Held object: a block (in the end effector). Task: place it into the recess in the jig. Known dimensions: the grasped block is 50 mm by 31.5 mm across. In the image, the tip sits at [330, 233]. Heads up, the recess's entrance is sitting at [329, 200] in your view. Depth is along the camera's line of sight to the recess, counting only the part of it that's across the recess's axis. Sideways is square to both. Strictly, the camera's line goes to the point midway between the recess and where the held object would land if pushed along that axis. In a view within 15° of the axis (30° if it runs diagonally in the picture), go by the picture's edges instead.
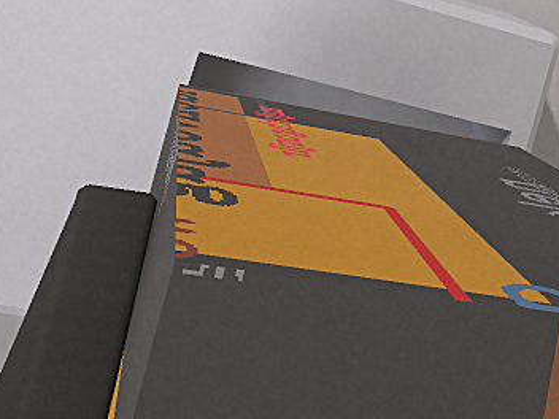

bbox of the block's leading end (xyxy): [110, 83, 519, 376]
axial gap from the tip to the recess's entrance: 15.5 mm
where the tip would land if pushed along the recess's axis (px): [315, 195]

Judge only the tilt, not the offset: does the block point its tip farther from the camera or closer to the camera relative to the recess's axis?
farther

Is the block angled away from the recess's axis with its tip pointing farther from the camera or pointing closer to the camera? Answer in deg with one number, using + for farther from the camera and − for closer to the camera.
+4

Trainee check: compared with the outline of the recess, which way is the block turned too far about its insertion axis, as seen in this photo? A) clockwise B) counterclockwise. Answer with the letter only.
B

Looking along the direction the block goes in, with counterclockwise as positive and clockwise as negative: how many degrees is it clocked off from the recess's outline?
3°

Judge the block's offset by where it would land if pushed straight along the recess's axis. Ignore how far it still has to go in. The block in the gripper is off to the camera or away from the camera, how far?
To the camera, 1.7 mm.

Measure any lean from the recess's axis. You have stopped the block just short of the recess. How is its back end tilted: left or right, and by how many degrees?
Right, 2°

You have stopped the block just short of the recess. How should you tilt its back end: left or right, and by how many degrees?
Left, 2°
